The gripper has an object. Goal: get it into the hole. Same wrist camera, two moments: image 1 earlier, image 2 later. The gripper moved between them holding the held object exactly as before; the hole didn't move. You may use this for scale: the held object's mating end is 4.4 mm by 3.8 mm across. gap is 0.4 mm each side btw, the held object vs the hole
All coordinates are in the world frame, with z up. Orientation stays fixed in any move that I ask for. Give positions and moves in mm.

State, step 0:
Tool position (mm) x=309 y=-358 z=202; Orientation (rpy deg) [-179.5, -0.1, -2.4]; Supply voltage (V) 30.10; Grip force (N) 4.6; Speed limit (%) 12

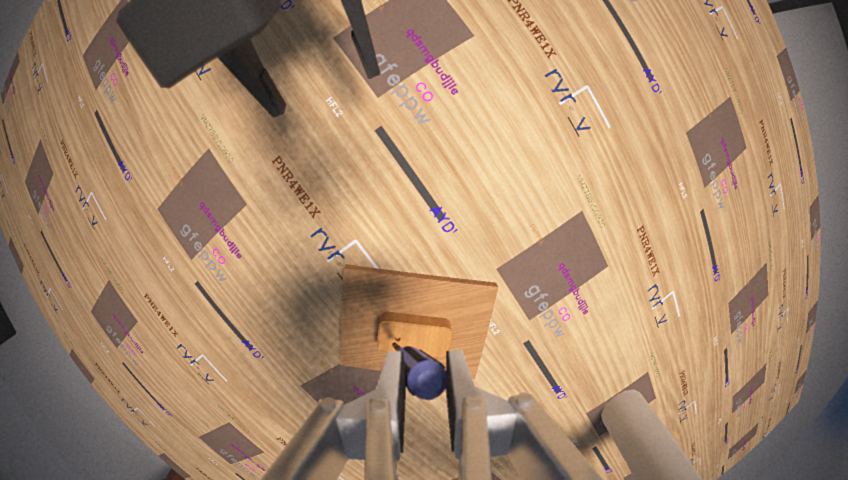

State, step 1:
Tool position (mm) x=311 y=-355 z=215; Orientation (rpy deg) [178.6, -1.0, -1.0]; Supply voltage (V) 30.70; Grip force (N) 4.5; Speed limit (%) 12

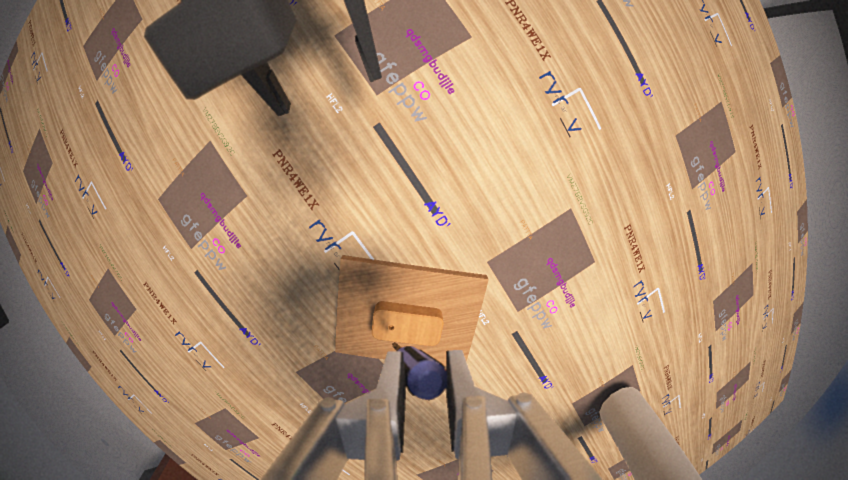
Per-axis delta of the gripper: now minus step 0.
x=2 y=3 z=13
